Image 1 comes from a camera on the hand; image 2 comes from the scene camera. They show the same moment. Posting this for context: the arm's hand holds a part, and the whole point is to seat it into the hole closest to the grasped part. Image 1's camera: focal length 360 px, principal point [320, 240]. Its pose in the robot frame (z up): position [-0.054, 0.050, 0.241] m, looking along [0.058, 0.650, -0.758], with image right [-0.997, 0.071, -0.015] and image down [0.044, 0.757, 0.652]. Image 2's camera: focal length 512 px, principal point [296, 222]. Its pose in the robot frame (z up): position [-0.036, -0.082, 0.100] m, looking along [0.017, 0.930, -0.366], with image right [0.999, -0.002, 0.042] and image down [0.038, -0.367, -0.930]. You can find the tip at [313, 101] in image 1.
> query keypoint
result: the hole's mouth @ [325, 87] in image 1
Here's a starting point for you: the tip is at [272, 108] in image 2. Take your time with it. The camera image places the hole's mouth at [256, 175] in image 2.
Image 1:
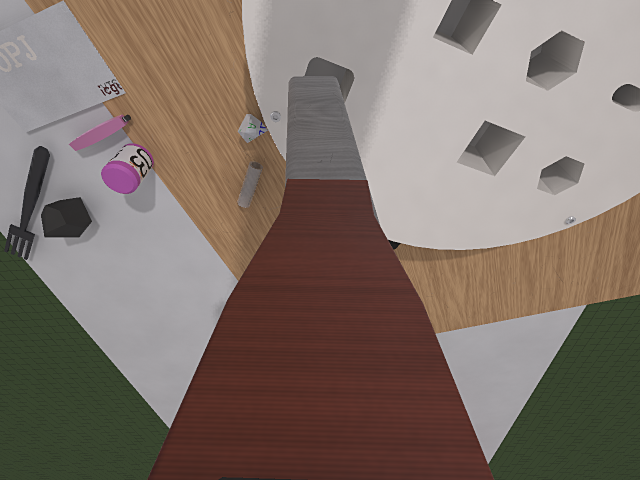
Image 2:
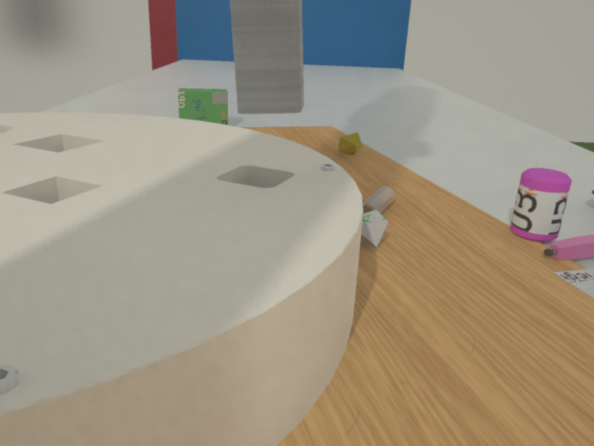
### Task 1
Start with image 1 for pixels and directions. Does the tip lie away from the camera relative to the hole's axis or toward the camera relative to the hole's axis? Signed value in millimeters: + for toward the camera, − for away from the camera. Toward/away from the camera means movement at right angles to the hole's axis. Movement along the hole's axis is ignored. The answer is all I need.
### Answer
1.8

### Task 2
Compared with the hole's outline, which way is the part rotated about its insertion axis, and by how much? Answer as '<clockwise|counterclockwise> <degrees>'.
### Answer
counterclockwise 20

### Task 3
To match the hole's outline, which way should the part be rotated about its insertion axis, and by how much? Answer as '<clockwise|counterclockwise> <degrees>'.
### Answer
clockwise 20

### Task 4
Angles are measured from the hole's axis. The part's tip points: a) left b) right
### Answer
a

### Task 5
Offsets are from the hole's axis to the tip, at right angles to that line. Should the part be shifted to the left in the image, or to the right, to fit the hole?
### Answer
It should be shifted to the right.

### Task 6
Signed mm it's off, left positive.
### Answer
5.9 mm
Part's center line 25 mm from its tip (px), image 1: [316, 123]
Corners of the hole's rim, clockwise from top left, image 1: [311, 54], [357, 72], [339, 117], [296, 101]
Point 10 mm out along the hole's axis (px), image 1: [325, 93]
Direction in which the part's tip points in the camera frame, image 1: [-0.06, -0.65, 0.75]
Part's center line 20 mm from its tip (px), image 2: [269, 52]
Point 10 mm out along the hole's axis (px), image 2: [256, 151]
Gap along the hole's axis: 27.0 mm
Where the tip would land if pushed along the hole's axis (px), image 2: [270, 178]
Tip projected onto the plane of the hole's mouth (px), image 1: [315, 83]

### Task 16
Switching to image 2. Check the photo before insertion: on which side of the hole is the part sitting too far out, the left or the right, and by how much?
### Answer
The right, 5.5 mm

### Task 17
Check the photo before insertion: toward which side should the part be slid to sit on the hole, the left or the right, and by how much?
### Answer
The left, 5.5 mm
